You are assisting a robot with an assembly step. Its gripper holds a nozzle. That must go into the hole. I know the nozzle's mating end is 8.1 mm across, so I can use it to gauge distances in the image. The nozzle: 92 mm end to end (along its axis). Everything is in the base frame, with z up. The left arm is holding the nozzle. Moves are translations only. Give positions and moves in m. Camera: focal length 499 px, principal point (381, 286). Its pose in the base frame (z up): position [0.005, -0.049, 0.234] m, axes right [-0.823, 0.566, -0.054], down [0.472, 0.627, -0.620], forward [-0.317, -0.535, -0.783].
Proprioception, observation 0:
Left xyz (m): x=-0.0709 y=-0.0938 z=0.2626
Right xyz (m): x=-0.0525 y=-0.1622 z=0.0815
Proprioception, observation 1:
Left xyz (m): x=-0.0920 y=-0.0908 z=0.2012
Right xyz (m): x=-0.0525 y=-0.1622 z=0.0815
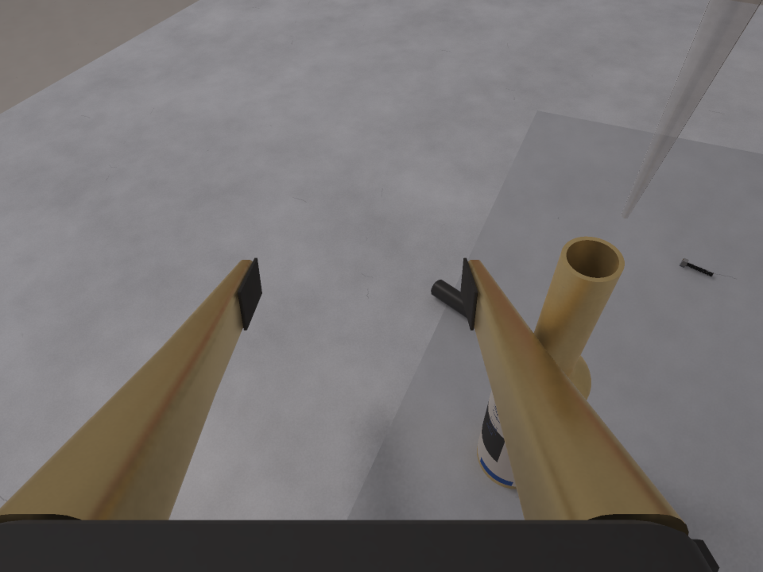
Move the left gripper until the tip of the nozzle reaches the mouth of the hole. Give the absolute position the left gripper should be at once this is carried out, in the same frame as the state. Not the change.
x=-0.0872 y=-0.0917 z=0.1890
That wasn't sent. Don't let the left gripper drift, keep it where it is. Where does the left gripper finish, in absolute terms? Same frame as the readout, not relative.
x=-0.0920 y=-0.0908 z=0.2012
